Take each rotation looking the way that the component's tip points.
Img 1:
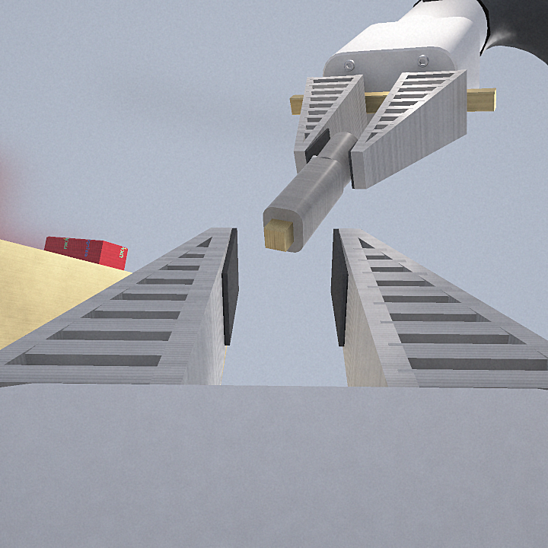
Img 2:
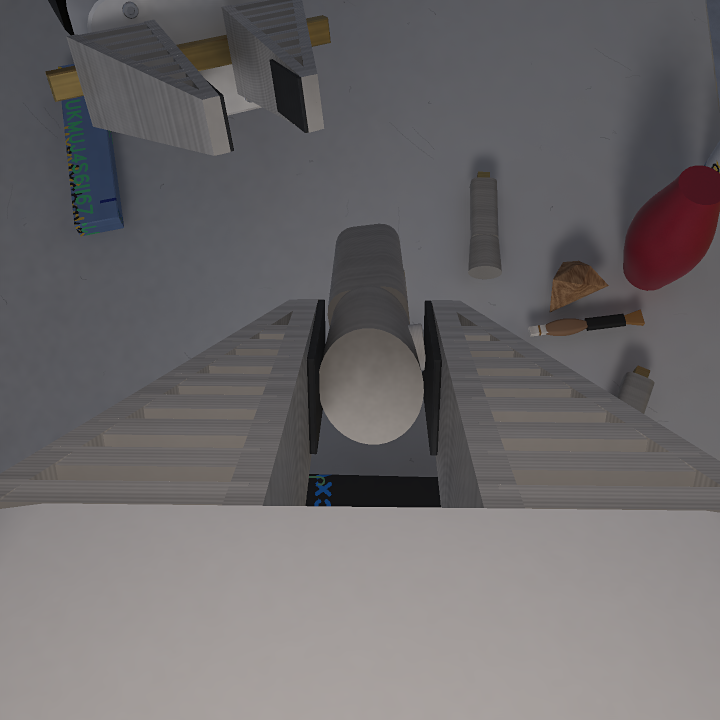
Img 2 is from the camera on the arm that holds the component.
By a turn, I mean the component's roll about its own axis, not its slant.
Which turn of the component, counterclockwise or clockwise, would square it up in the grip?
Clockwise
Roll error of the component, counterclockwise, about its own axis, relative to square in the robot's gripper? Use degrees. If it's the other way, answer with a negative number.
7.0
